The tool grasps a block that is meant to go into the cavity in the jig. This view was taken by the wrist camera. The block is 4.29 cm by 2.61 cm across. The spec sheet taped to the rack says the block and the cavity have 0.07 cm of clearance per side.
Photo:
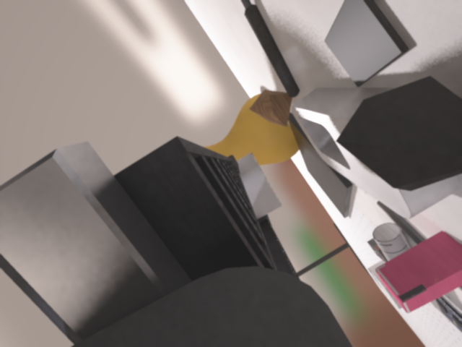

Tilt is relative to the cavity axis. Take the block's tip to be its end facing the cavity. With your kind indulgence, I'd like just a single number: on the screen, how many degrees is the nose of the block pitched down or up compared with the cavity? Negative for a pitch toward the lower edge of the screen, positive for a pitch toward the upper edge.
-5°
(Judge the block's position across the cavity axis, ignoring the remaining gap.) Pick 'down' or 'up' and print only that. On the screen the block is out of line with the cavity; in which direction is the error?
up
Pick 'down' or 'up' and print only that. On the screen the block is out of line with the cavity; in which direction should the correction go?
down
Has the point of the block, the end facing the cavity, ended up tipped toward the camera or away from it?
Away from it
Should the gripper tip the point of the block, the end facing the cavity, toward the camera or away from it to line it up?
Toward the camera
